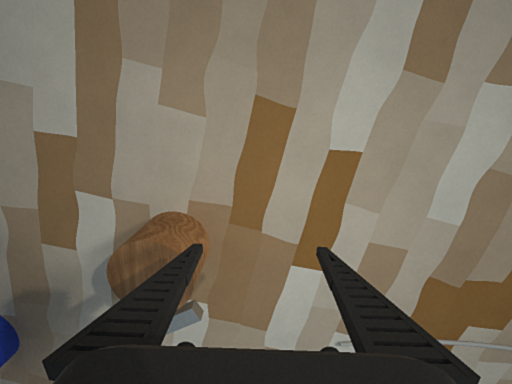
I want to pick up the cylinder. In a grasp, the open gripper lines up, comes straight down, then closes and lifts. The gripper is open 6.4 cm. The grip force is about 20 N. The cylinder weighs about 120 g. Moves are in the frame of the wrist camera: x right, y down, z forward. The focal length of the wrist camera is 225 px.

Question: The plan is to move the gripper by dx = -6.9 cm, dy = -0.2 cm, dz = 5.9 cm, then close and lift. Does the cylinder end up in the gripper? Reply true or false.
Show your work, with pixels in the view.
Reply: Open fingertips: (137, 227) and (213, 229)
Their height above the table: 3.3 cm
Way in: clear.
The fingers overlap it by 2.2 cm from their tips.
They only catch its edge, so the first finger pushes it aside.
Answer: false

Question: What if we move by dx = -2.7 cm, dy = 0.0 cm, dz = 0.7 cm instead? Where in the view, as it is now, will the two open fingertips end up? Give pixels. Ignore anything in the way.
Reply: (159, 244) and (267, 247)
